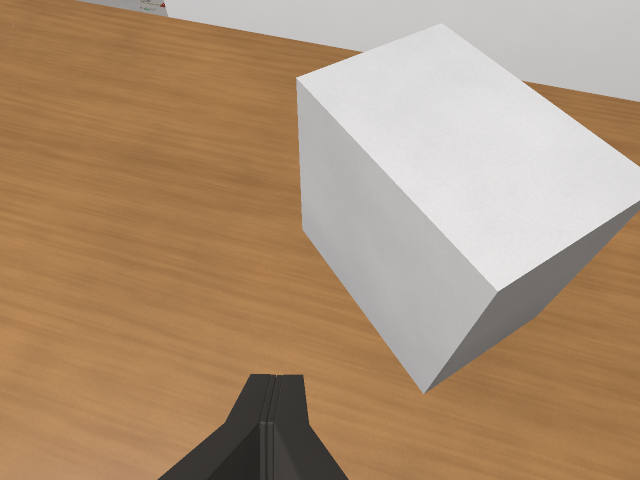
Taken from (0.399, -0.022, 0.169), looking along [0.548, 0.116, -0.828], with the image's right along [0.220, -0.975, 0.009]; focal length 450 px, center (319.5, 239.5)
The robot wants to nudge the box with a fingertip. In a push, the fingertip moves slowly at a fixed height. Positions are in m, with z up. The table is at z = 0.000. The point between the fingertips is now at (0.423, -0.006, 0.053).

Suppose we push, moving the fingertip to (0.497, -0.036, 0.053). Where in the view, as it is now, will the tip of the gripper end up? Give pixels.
(423, 204)

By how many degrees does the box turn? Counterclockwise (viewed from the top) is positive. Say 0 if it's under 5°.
0

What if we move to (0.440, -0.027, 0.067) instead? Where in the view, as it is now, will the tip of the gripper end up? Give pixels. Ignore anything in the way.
(375, 345)
